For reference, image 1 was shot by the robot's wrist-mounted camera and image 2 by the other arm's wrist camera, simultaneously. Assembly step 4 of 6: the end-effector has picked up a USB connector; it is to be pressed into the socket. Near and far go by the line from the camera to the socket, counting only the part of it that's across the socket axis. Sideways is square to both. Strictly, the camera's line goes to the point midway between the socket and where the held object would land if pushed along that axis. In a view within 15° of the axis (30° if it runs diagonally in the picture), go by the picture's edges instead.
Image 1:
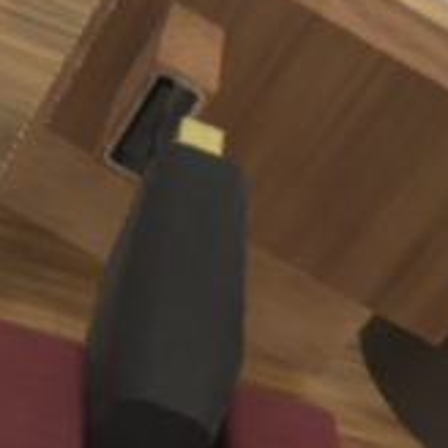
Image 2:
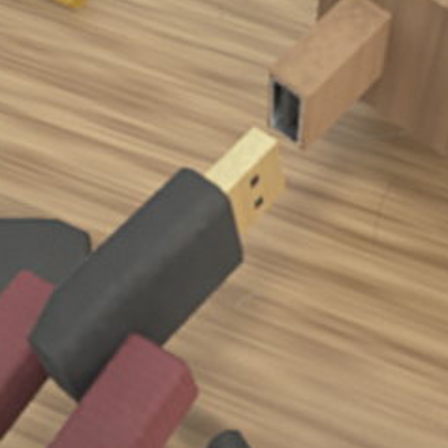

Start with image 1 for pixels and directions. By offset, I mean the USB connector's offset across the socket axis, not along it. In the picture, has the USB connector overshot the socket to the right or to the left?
It has overshot to the right.
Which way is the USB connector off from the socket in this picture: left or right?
right
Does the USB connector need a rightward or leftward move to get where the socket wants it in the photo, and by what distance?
Leftward, 4.2 mm
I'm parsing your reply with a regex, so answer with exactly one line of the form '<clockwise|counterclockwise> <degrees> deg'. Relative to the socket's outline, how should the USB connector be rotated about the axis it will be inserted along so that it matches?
clockwise 9.3 deg
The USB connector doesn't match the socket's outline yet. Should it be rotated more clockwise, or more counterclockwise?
It should be rotated more clockwise.
